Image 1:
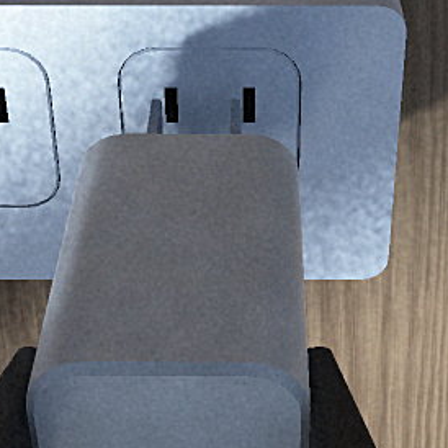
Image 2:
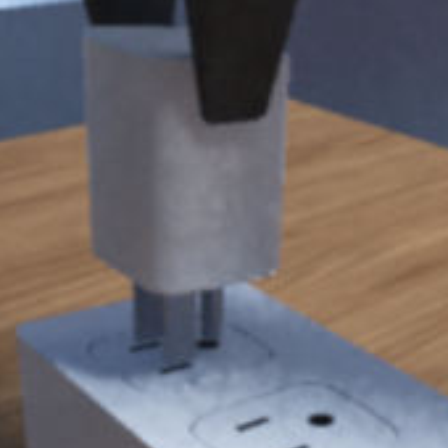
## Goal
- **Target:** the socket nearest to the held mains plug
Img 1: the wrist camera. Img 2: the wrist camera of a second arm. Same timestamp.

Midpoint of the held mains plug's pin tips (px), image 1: (197, 139)
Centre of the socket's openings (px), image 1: (210, 131)
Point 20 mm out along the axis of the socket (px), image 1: (206, 205)
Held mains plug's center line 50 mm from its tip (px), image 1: (178, 371)
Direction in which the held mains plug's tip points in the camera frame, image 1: [0.00, -0.53, 0.85]
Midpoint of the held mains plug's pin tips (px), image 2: (187, 344)
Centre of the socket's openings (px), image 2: (182, 351)
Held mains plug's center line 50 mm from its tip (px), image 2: (187, 110)
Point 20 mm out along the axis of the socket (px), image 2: (180, 264)
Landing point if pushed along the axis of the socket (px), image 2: (187, 354)
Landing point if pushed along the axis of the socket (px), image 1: (198, 131)

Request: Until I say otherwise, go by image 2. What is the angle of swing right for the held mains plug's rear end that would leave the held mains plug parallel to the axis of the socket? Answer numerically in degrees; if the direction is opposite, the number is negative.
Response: -1

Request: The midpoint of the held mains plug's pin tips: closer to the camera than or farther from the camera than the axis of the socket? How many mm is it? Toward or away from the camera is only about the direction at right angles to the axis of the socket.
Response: Closer, 1.8 mm

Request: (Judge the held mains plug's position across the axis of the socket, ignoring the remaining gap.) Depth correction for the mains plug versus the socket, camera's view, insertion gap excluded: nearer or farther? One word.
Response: farther
